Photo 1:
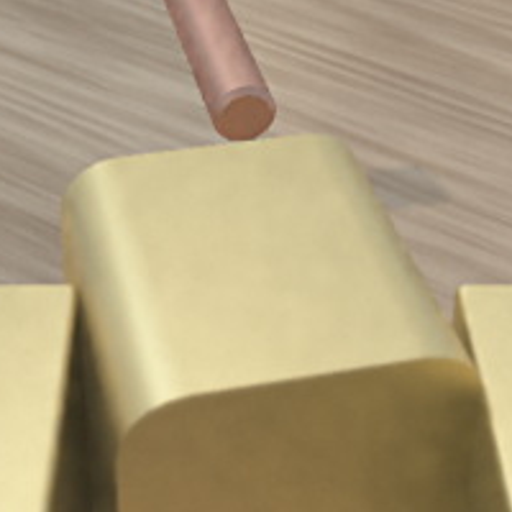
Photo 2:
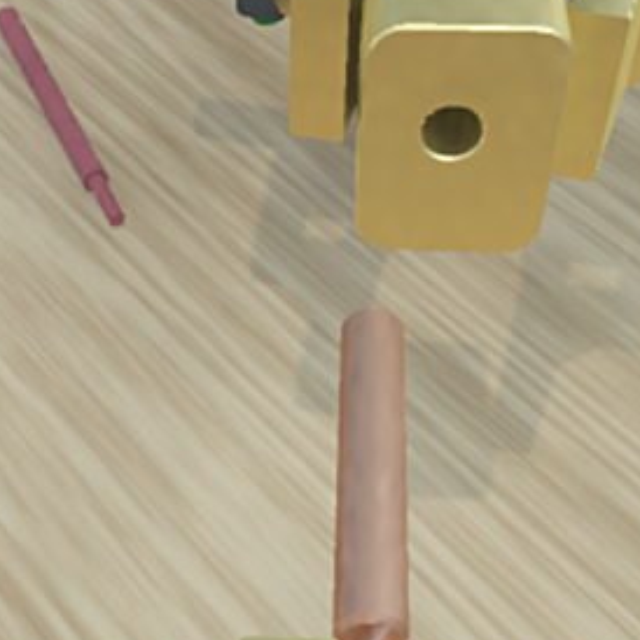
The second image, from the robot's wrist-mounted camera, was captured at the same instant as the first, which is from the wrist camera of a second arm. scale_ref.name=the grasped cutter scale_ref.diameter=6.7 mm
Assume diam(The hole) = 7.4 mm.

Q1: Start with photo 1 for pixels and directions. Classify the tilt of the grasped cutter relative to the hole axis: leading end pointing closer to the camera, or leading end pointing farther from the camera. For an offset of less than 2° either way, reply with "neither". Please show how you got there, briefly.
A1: Leading end at (245, 117)
20 mm back along its center line: (204, 21)
If it were straight, that would be at (202, 25)
The difference has a component of 2.9 px closer to the camera
At about 7.62 px/mm, that's 2.9 / 7.62 = 0.4 mm
Its tail end leans asin(0.4 / 20) = 1° that way, so its leading end points farther from the camera
Final answer: neither

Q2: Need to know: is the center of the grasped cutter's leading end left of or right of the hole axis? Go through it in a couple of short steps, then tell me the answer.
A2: Leading end at (245, 117), hole at (223, 288)
Gap along the axis ≈ 29.9 mm
Pushed straight in, it lands at (333, 305)
Its miss has a component of 94.7 px right
Scale that way ≈ 12.23 px/mm
Offset = 94.7 / 12.23 = 7.7 mm
Final answer: right

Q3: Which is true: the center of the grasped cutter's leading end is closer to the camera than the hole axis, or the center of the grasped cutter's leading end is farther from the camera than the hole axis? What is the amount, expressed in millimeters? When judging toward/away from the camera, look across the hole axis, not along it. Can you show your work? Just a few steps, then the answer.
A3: Photo 1: leading end at (245, 117), hole at (223, 288)
Photo 2: leading end at (372, 327), hole at (452, 133)
Let g be the gap along the axis, d the offset away from photo 1's camera, and s the offset to the right in photo 1
s ≈ 7.7 mm
In photo 1 it looks 15.2 mm out along the axis: 0.66 g - 0.75 d + 0.04 s = 15.2
In photo 2 it looks 19.2 mm out along the axis: 0.59 g + 0.71 d - 0.38 s = 19.2
Solving: g = 29.8 mm, d = 6.4 mm
Final answer: farther, 6.4 mm

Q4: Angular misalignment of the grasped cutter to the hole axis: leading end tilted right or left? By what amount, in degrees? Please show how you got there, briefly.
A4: Leading end at (245, 117)
20 mm back along its center line: (204, 21)
If it were straight, that would be at (202, 25)
The difference has a component of 2.4 px right
At about 8.86 px/mm, that's 2.4 / 8.86 = 0.3 mm
Its tail end leans asin(0.3 / 20) = 1° that way, so its leading end points left
Final answer: left, 1°

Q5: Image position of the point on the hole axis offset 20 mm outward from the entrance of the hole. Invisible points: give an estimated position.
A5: (174, 154)

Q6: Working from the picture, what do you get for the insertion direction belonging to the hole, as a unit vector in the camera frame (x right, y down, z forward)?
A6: [0.22, 0.49, -0.84]

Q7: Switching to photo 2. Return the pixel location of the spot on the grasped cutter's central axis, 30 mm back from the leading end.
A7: (371, 552)

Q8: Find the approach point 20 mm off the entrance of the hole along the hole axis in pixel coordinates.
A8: (459, 243)

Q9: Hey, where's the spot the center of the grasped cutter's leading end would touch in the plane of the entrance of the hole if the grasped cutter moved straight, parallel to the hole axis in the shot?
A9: (371, 154)
